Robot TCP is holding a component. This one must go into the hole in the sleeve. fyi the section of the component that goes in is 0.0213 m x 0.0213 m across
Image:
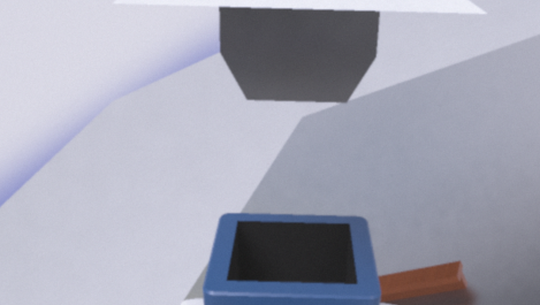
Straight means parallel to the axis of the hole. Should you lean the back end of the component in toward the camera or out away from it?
toward

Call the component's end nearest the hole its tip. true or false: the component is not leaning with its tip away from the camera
true

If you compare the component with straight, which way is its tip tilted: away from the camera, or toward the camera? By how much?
Toward the camera, 7 degrees
